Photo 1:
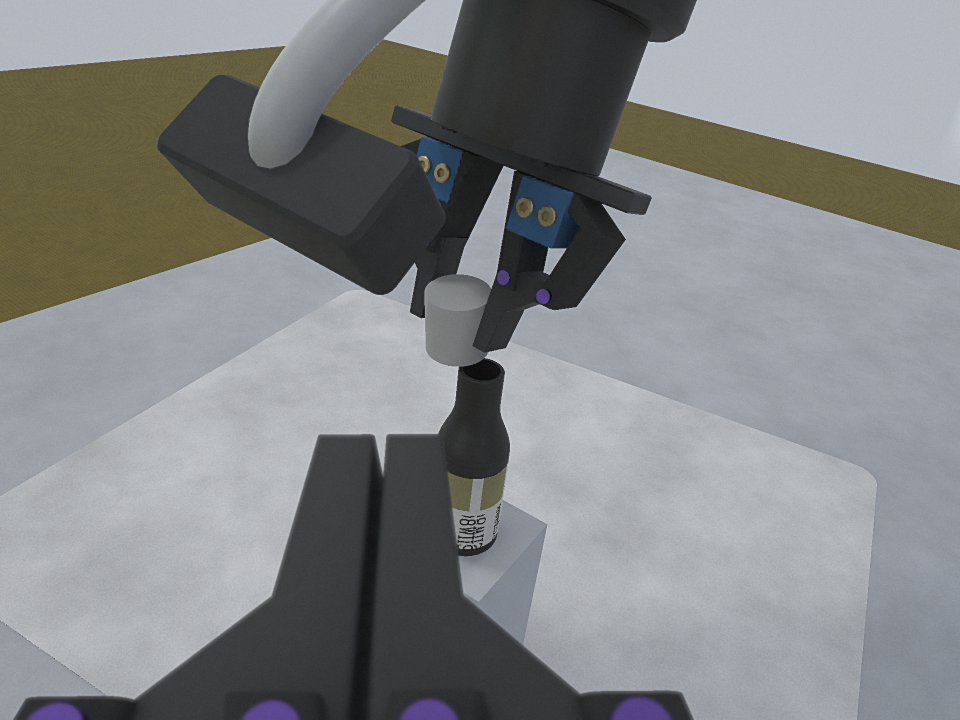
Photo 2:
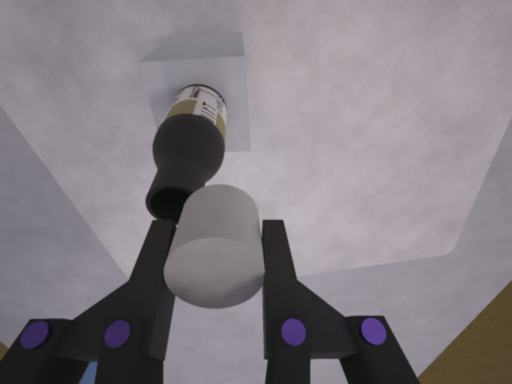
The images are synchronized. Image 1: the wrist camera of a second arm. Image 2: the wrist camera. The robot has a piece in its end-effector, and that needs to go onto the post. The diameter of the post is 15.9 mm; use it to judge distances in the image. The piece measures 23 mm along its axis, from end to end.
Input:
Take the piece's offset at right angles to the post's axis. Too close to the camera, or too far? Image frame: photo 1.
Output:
Too far.

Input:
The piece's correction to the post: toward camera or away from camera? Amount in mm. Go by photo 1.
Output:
Toward camera, 10.6 mm.

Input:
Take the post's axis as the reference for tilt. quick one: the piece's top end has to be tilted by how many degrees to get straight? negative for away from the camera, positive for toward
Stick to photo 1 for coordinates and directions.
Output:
-6°

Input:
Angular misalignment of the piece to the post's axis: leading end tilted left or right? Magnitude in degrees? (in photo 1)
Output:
3 degrees right

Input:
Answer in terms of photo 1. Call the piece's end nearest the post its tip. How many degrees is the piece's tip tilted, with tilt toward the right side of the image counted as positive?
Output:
3°
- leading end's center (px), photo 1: (457, 347)
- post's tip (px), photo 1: (481, 369)
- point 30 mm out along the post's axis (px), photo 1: (490, 290)
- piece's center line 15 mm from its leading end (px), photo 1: (458, 311)
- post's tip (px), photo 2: (173, 206)
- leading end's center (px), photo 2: (221, 216)
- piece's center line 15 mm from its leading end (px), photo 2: (217, 251)
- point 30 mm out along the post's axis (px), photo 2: (146, 301)
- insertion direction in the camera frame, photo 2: [-0.06, -0.60, 0.80]
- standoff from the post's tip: 1.3 mm
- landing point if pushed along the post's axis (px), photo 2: (221, 213)
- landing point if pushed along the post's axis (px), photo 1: (457, 350)
